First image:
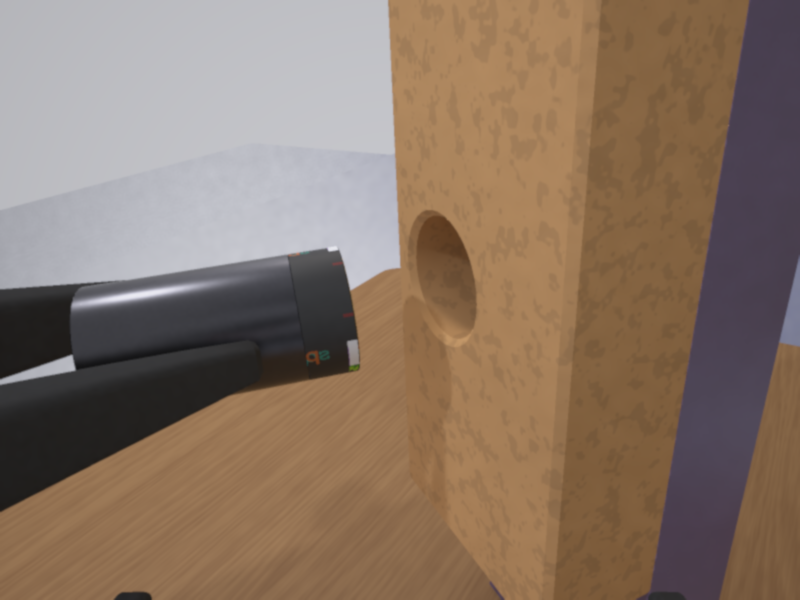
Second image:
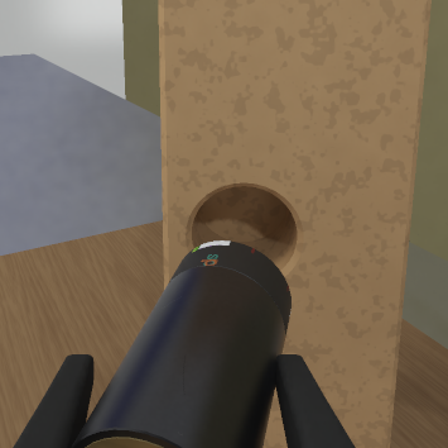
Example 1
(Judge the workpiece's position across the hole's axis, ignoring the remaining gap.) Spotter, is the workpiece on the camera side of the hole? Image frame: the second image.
No
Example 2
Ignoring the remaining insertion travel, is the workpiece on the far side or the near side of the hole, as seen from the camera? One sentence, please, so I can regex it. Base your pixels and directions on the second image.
It is on the far side.
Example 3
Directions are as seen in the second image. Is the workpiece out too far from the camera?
Yes
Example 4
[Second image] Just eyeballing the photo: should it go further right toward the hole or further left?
It should go further right.
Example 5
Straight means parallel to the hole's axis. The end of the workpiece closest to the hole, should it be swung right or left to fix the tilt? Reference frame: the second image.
It should be swung left.
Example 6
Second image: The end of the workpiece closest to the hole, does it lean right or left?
It leans right.
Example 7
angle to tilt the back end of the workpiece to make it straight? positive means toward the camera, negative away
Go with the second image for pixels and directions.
+2°
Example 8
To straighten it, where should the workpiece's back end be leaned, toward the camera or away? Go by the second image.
It should be leaned toward the camera.
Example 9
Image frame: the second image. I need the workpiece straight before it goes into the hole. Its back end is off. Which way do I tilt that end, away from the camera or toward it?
Toward the camera.
